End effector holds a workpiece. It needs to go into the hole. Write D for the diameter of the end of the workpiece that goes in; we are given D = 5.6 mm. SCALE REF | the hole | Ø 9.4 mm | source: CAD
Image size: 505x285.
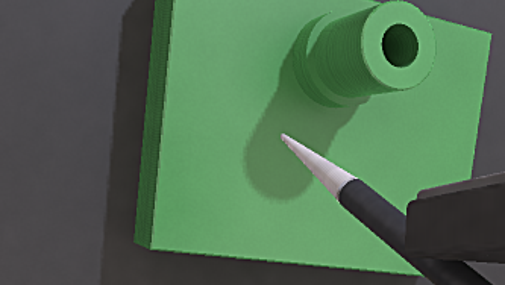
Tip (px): (282, 136)
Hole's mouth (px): (400, 45)
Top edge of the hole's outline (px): (397, 23)
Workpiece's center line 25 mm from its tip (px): (348, 190)
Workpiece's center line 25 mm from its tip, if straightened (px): (332, 133)
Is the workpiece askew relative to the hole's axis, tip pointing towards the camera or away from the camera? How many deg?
6° towards
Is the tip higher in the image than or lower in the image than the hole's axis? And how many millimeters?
14.3 mm lower
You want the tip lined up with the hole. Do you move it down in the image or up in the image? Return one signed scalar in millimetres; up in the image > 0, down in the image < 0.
+14.3
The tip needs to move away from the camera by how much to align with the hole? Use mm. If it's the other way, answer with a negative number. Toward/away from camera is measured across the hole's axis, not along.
+33.2
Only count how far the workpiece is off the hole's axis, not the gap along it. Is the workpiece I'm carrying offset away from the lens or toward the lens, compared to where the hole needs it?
It's offset toward the lens.
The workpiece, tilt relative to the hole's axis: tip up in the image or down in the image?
Up
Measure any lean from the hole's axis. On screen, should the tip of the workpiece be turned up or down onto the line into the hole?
down
